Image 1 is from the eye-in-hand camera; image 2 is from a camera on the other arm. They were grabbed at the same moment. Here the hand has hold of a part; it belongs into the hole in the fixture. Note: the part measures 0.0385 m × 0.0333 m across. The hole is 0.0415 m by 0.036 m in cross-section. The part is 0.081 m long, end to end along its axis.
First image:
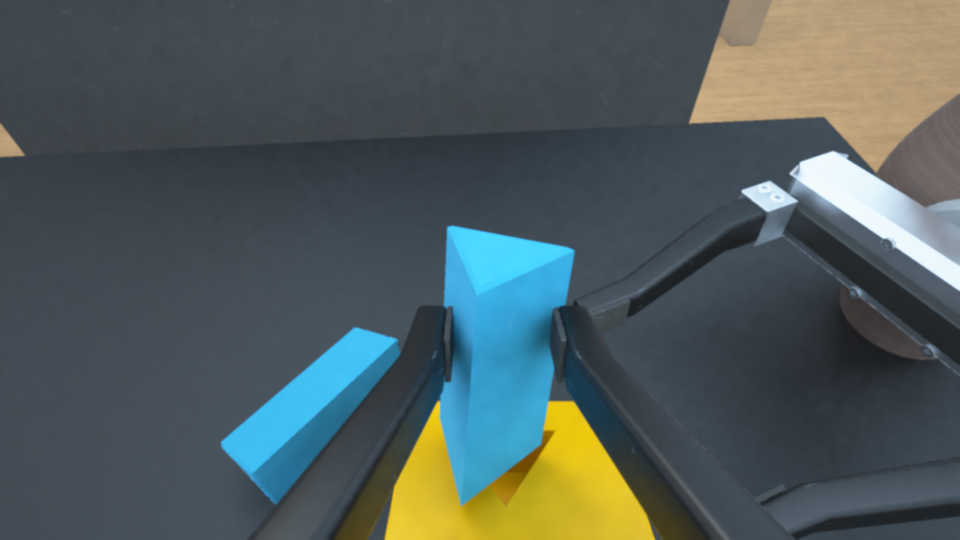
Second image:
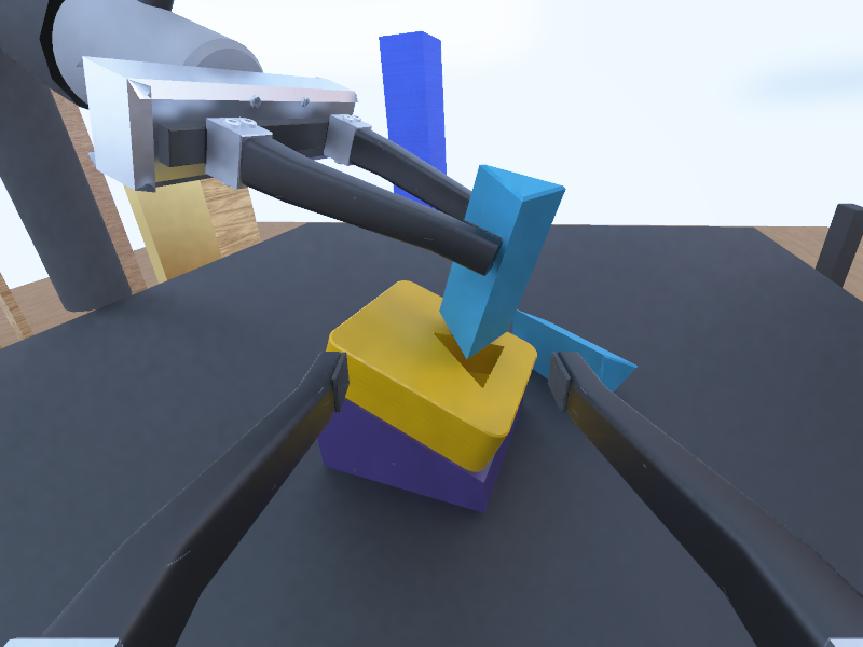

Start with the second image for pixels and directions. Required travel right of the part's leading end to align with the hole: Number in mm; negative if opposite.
5.6
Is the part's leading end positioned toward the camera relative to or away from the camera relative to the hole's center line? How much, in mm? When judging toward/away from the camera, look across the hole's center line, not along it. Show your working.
The second image: tip at (471, 334), hole at (473, 354)
The first image: tip at (480, 455), hole at (503, 453)
Let g be the gap along the axis, d the offset away from the second image's camera, and s the offset to the right in the second image
s ≈ -5.6 mm
In the second image it looks 8.6 mm out along the axis: 0.82 g + 0.57 d + 0.01 s = 8.6
In the first image it looks -7.8 mm across the axis (right is positive): -0.99 d - 0.13 s = -7.8
Solving: g = 4.6 mm, d = 8.6 mm
So: away, 8.6 mm
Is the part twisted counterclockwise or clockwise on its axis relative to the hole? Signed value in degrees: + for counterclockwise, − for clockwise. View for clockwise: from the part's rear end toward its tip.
-16
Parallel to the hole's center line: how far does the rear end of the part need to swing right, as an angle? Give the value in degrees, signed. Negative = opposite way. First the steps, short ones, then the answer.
Tip at (471, 334)
50 mm back along its center line: (500, 248)
If it were straight, that would be at (511, 250)
The difference has a component of 10.4 px left
At about 2.23 px/mm, that's 10.4 / 2.23 = 4.7 mm
Its rear end leans asin(4.7 / 50) = 5° that way, so its tip points right
So: 5
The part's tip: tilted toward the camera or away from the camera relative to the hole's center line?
away
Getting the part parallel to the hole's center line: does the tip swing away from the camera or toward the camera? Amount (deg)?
toward, 3°
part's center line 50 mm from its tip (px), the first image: (491, 340)
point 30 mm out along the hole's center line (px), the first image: (504, 385)
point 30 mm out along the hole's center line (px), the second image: (497, 307)
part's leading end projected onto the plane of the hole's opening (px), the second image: (467, 341)
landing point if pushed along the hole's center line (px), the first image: (480, 465)
